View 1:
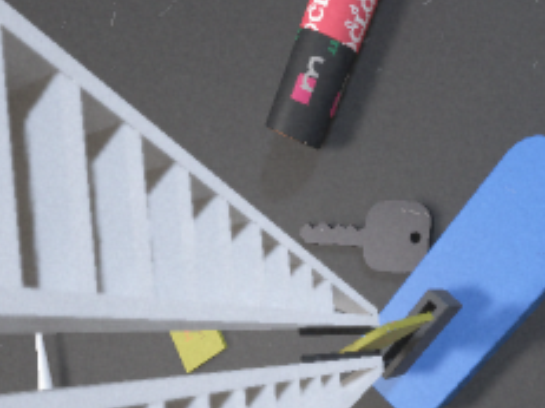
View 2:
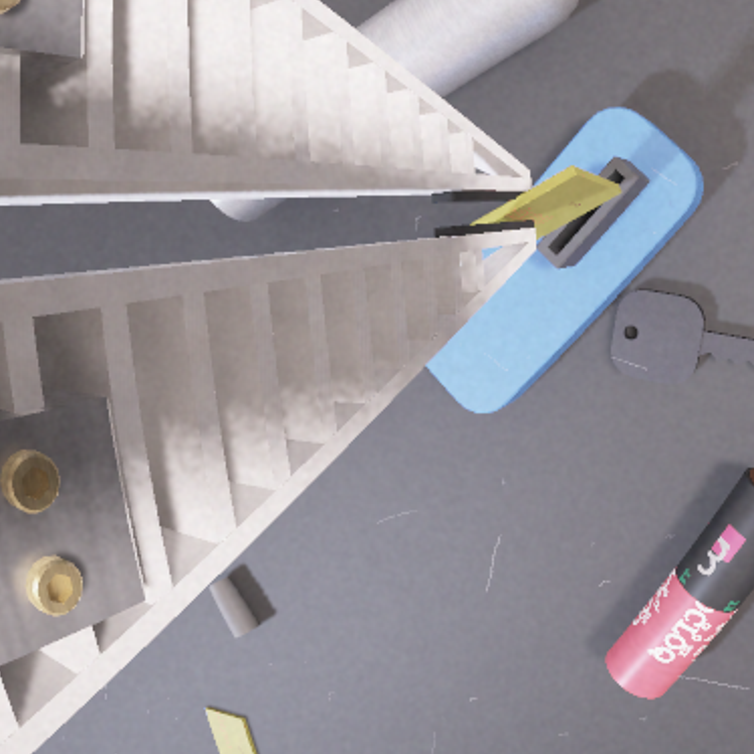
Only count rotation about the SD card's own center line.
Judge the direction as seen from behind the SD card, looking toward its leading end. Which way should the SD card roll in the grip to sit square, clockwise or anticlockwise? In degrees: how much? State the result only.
clockwise, 23.1°
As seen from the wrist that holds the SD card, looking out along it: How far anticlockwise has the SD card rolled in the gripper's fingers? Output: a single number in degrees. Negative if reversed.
23.1
